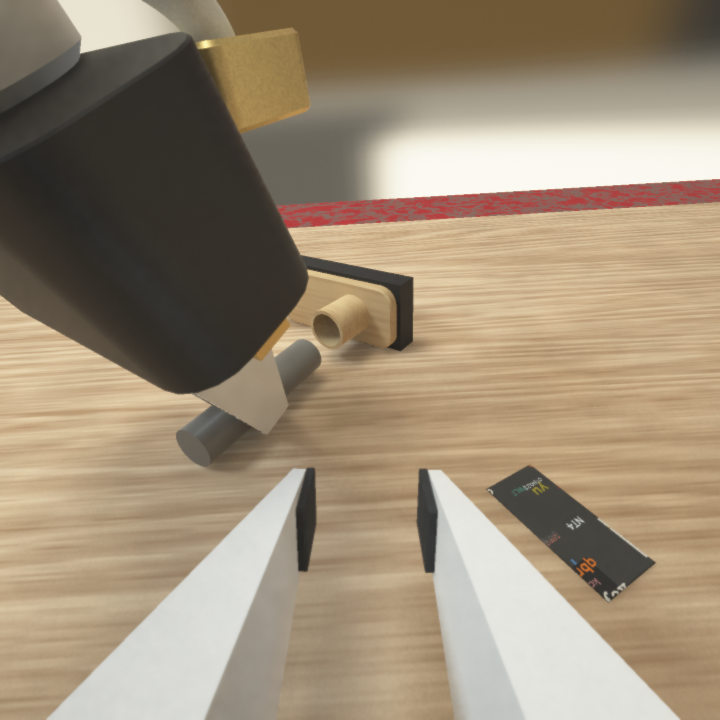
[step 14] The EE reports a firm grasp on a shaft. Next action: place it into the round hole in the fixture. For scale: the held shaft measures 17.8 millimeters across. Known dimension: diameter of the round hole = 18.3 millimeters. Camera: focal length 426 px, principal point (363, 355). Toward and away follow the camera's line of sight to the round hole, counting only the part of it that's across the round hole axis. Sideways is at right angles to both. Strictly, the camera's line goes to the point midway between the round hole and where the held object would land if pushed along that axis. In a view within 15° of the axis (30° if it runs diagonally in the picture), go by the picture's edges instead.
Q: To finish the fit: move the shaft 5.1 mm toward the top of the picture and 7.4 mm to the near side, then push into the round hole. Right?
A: Not yet. Tilt the shaft's tail end 5° toward the top of the picture and 5° to the far side, pivoting on its tip. Then make that move, and slide it straight in.

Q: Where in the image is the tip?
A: (307, 354)

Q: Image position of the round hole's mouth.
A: (326, 330)

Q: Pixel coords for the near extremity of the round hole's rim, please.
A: (336, 323)

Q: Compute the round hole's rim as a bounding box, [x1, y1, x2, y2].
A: [313, 314, 339, 345]

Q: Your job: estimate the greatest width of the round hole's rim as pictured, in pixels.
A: 35

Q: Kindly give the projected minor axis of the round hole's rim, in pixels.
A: 23

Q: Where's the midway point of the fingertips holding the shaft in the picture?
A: (256, 409)

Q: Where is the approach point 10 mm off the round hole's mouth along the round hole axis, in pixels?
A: (313, 338)

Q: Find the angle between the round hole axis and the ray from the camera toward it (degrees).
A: 50

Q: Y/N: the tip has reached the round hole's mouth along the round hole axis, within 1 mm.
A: No

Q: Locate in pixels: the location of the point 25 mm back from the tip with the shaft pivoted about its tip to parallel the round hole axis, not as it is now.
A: (271, 377)

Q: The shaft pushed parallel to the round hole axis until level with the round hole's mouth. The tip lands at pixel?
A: (323, 343)

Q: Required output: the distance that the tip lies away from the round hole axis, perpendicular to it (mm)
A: 9.0
